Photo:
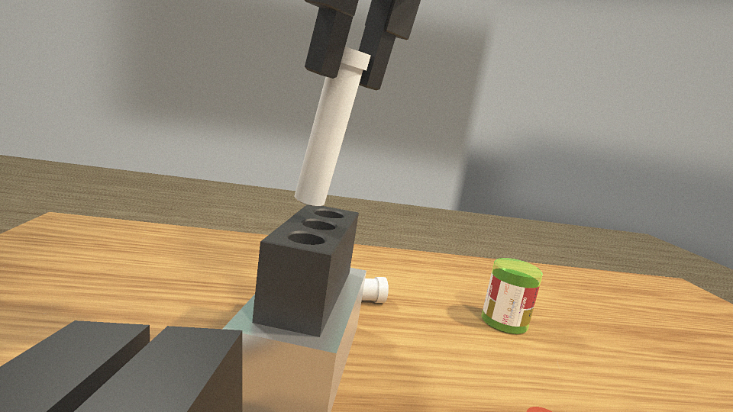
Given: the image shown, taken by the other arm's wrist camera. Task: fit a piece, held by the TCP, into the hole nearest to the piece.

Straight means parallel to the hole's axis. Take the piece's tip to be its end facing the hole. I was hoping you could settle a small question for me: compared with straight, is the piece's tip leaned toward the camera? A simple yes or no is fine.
No

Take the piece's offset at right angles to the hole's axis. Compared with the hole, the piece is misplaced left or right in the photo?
Left

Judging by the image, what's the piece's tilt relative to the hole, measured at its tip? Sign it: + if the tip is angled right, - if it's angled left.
-8°

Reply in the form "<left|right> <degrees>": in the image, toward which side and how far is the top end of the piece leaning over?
right 8

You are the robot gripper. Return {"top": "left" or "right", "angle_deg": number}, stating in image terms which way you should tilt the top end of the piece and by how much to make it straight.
{"top": "left", "angle_deg": 8}
